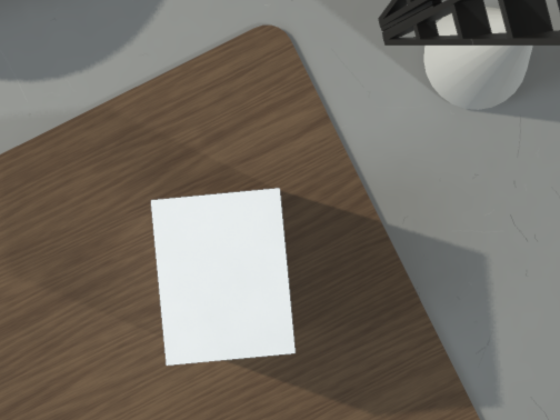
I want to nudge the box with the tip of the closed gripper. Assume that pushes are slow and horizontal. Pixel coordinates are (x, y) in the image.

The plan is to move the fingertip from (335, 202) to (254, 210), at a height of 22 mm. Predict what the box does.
It slides, and turns counterclockwise by about 15° (seen from above).
